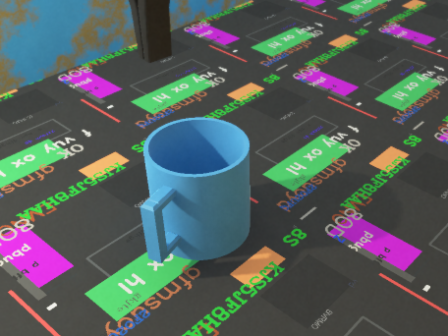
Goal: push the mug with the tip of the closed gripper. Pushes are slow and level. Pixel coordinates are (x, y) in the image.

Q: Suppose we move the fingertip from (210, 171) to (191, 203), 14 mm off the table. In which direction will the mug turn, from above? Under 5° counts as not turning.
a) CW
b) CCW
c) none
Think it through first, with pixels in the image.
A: In the image, it goes mostly down.
The center of mass is at (197, 198). Projected to the push's height, it's at (198, 218).
The push's line passes left of the center of mass.
Pushing down, left of the center of mass, turns it counterclockwise.
Answer: b
